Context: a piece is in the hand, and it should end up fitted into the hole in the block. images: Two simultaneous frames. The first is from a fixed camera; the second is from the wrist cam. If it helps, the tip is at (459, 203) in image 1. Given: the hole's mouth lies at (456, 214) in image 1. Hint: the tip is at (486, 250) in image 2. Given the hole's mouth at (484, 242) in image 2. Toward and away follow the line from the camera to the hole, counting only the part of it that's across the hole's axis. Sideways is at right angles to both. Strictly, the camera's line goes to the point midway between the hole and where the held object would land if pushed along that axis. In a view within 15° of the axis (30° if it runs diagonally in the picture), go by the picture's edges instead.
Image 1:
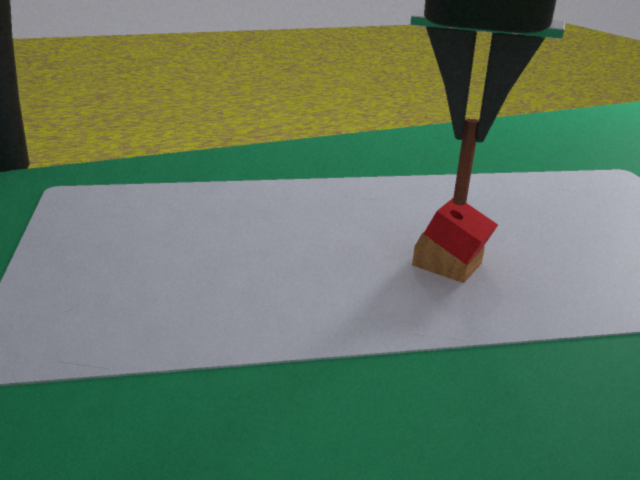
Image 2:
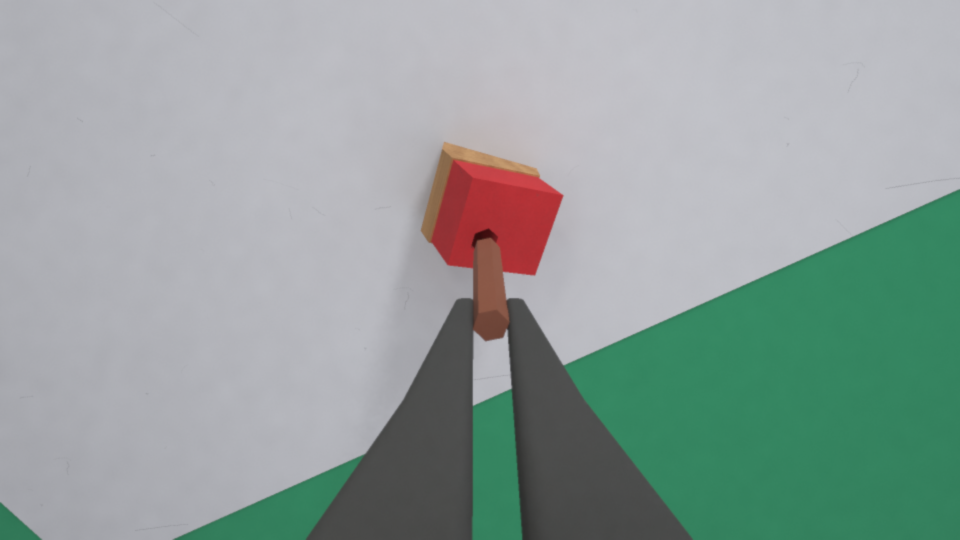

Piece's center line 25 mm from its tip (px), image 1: (464, 168)
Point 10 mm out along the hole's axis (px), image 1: (463, 203)
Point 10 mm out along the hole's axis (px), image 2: (494, 253)
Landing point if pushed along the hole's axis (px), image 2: (477, 240)
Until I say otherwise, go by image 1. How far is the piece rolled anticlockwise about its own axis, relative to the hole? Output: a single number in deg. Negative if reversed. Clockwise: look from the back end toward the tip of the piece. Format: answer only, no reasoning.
-2
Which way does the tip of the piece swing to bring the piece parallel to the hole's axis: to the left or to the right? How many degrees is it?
Left, 21°
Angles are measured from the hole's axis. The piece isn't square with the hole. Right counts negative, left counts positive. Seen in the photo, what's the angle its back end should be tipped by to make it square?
-21°
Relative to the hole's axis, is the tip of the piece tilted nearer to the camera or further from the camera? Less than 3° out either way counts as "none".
Nearer
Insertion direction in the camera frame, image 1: [-0.33, 0.72, 0.60]
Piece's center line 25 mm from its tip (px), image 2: (488, 277)
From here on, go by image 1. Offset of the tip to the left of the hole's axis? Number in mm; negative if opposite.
2.7
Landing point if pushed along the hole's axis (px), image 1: (453, 212)
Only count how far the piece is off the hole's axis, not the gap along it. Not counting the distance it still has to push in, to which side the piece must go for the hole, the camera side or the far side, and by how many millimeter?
To the camera side, 0.7 mm.
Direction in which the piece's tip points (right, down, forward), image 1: [-0.05, 0.89, 0.45]
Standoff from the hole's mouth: 8.6 mm
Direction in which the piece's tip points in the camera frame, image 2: [0.00, -0.36, 0.93]
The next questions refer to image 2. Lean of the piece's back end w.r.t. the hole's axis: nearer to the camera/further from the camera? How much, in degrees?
Nearer, 18°
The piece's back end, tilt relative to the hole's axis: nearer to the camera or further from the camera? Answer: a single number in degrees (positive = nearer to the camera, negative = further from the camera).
18
